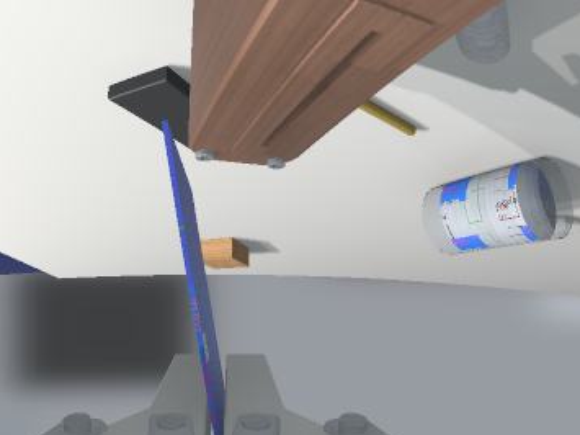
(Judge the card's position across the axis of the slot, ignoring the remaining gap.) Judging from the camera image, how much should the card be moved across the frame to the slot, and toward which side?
27 mm toward the right
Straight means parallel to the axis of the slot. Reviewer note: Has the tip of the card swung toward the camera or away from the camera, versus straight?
The tip has swung 6° toward the camera.
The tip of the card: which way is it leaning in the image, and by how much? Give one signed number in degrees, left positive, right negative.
9°
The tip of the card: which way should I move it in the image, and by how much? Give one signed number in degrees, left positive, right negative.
-9°
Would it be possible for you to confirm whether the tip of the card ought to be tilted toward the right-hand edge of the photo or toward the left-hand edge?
It ought to be tilted toward the right-hand edge.
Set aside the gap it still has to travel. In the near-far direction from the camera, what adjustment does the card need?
Move it nearer the camera.
